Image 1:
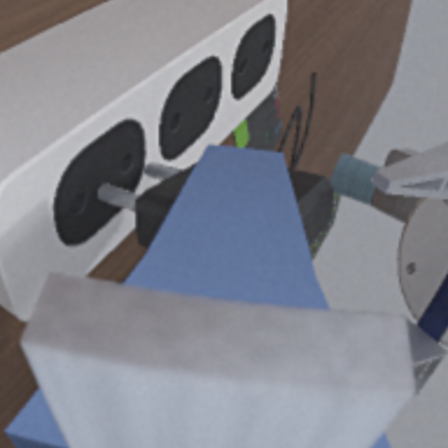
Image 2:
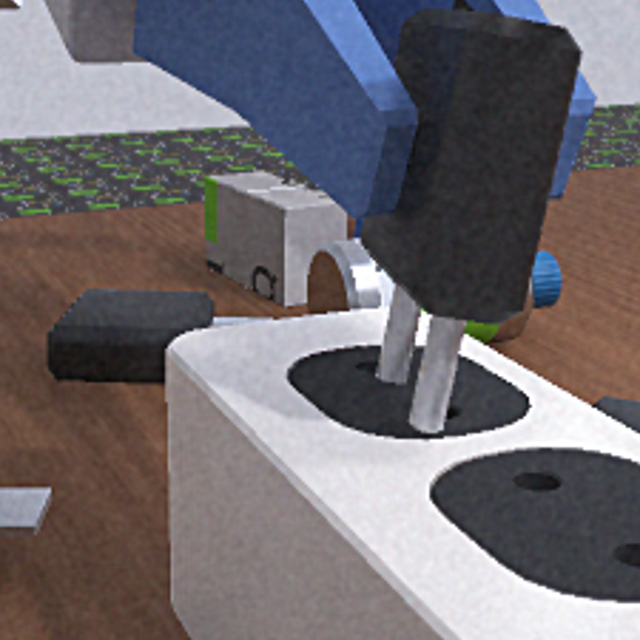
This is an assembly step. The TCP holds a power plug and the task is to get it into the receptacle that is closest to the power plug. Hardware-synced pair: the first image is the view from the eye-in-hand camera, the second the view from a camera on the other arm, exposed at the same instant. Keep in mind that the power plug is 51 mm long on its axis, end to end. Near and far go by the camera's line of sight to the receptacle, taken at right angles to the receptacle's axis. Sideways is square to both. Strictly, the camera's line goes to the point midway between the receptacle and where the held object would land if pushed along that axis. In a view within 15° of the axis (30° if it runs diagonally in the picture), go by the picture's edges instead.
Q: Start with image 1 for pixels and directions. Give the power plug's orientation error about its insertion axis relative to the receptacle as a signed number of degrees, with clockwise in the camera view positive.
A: 14.5°
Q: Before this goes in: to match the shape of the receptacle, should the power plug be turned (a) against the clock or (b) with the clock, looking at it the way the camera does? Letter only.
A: a
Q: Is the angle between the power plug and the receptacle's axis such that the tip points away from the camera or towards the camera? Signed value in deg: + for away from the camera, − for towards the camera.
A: +8.2
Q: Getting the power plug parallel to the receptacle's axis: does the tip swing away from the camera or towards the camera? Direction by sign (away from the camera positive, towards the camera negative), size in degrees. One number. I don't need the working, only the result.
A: -8.2
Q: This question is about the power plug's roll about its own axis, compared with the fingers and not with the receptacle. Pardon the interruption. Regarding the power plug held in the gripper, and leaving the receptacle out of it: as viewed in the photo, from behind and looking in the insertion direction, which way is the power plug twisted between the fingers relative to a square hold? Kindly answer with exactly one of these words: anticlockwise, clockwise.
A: clockwise
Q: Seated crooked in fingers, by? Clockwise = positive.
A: +14.5°
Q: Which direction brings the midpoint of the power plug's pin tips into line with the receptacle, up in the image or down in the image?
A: down
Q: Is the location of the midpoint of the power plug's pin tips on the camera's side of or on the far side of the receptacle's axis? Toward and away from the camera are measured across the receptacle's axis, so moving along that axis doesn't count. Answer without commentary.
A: far side
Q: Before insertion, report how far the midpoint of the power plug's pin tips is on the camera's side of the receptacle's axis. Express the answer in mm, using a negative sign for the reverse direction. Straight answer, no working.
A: -8
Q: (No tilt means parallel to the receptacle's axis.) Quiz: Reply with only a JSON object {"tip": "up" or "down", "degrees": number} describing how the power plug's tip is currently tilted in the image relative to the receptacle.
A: {"tip": "down", "degrees": 7.1}
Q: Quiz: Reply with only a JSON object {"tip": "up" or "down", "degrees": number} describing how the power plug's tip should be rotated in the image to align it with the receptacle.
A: {"tip": "up", "degrees": 7.1}
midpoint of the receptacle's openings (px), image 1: [104, 183]
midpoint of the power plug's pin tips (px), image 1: [126, 179]
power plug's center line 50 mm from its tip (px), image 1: [304, 229]
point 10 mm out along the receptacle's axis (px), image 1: [135, 198]
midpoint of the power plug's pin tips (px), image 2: [406, 403]
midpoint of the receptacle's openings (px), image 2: [405, 386]
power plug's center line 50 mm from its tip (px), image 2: [487, 25]
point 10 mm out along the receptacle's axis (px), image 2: [407, 318]
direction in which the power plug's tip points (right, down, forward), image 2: [-0.19, 0.96, 0.19]
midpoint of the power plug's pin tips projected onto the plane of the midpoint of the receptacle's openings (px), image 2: [406, 409]
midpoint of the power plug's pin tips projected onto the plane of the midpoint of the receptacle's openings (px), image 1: [123, 178]
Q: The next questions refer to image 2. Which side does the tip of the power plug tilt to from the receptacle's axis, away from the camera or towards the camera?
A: towards
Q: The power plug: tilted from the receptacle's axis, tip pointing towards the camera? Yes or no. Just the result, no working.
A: yes
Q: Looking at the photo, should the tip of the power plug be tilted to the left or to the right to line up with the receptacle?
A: To the right.
